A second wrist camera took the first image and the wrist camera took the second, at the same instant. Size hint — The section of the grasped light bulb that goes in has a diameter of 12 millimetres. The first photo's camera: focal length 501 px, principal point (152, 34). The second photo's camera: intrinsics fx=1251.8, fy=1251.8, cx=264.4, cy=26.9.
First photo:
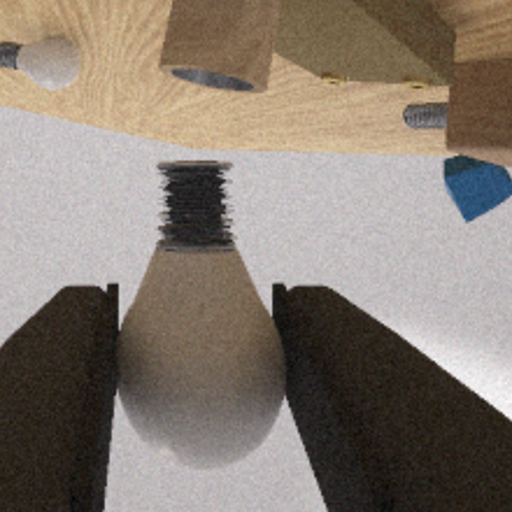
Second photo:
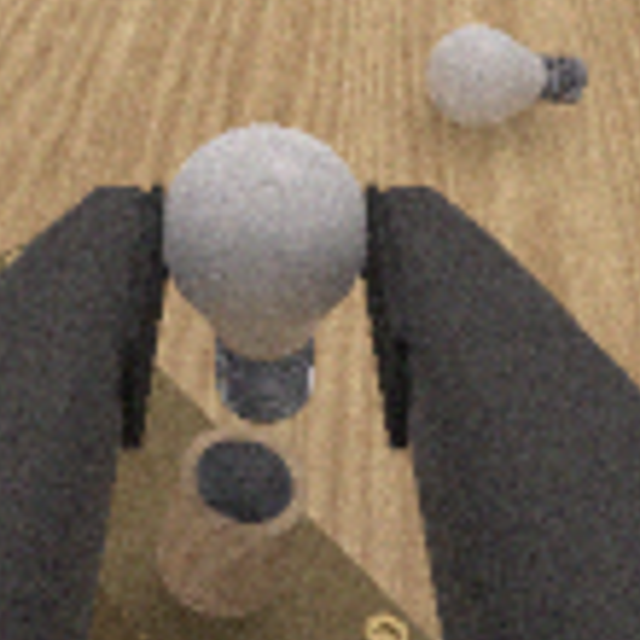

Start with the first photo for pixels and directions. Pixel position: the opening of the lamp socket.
(211, 80)

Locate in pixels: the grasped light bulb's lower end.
(194, 162)

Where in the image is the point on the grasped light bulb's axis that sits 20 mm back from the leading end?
(197, 310)

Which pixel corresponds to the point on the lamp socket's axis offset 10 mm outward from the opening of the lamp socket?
(198, 146)

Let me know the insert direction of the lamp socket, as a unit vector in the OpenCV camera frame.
[0.21, -0.95, 0.23]

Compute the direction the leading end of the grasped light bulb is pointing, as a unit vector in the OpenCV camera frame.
[0.00, -0.95, 0.30]

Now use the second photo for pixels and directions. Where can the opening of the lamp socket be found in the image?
(244, 479)

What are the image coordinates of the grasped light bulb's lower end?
(264, 387)

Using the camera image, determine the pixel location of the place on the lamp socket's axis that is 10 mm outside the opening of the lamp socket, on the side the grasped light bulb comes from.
(261, 424)

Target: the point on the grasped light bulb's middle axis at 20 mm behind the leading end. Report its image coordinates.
(264, 269)

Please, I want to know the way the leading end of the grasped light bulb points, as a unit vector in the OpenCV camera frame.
[0.00, 0.83, 0.56]

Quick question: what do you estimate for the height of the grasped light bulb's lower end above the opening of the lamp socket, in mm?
12.4

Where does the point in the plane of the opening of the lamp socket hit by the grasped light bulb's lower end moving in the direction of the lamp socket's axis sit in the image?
(244, 455)

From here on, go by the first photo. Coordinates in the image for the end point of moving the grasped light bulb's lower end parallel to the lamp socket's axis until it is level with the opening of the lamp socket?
(209, 83)

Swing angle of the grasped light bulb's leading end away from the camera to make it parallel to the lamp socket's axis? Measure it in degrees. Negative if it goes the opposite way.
-3

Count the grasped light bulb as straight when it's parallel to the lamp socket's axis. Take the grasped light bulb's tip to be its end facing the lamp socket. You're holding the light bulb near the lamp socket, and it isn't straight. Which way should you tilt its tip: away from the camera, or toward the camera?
toward

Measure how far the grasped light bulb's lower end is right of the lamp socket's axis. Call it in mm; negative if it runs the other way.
-0.2

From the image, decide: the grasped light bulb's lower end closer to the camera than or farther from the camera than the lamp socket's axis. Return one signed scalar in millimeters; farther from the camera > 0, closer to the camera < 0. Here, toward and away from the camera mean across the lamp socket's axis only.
3.7

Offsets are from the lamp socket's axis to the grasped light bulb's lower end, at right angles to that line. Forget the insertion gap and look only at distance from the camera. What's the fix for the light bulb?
Move it toward the camera.

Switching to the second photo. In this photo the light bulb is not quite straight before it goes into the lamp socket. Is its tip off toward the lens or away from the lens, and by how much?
Away from the lens, 6°

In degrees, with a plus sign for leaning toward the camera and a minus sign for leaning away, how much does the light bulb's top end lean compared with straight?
+6°

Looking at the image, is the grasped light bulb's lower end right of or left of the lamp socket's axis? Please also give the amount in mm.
0.9 mm left
